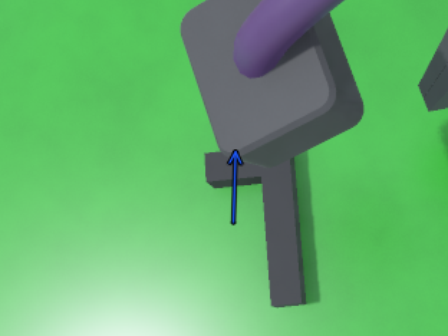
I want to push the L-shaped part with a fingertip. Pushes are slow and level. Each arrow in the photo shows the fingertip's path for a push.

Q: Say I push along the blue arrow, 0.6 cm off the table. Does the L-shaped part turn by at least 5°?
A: Yes.
